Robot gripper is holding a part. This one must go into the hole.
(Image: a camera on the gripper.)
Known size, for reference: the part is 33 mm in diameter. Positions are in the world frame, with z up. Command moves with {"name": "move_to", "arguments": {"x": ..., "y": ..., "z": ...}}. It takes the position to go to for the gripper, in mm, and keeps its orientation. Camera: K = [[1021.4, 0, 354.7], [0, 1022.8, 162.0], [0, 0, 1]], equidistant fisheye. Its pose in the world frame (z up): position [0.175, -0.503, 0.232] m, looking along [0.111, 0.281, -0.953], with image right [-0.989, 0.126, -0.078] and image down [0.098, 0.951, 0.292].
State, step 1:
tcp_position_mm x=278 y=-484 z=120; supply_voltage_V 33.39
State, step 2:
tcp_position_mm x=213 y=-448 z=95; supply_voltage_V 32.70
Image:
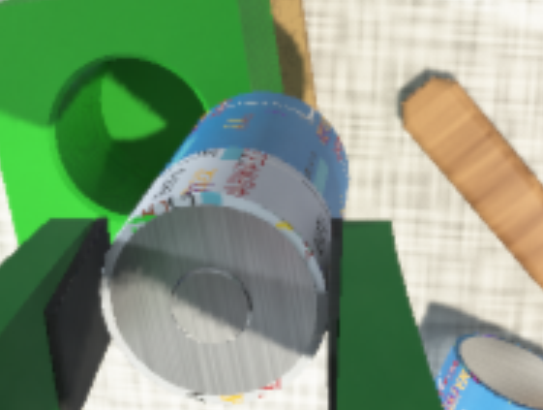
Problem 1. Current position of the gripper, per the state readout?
x=213 y=-448 z=95
